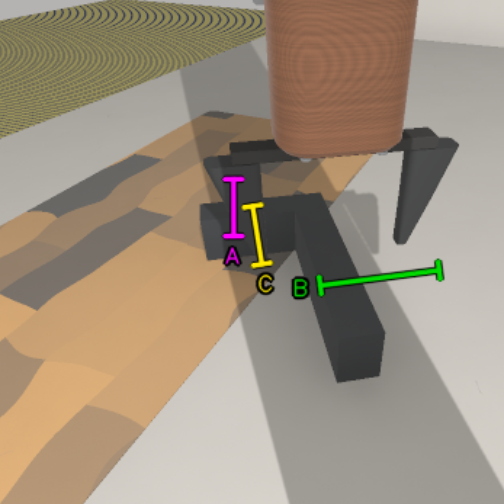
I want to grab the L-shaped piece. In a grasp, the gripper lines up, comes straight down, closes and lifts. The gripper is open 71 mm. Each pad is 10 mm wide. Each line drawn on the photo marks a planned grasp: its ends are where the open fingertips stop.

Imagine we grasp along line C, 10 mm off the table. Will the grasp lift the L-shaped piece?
Yes.
